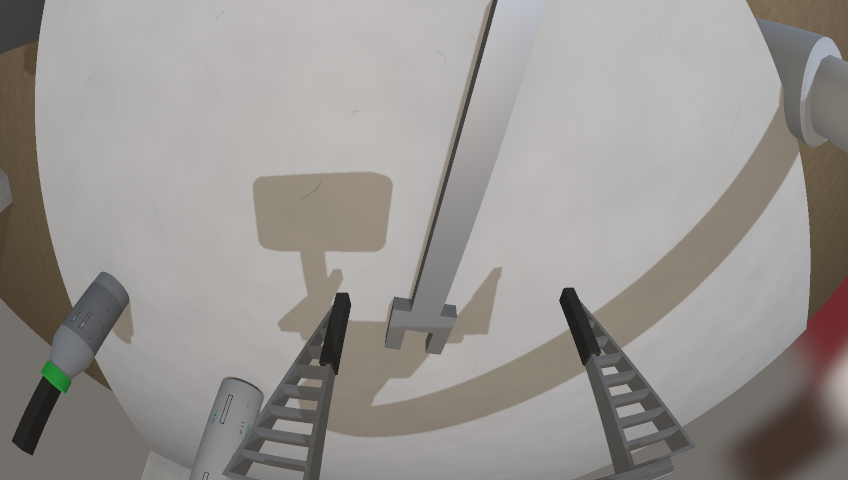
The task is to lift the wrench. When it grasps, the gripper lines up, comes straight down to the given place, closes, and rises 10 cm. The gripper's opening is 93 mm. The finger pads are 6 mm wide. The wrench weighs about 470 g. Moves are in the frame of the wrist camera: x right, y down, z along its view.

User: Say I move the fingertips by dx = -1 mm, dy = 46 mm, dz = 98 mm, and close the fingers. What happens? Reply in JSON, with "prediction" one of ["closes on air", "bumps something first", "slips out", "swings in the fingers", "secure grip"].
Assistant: {"prediction": "swings in the fingers"}

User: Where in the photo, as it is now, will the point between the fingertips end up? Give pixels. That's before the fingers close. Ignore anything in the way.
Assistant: (441, 336)
